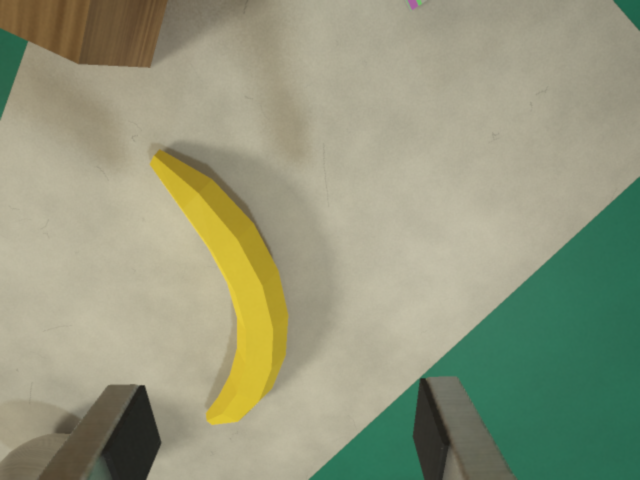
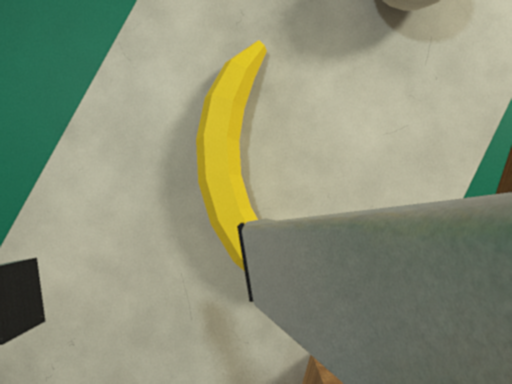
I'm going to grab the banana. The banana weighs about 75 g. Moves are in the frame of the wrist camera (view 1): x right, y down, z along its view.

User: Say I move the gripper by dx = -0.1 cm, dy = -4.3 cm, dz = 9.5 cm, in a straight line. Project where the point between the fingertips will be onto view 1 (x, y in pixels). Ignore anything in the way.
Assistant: (299, 246)

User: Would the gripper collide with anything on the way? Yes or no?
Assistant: Yes
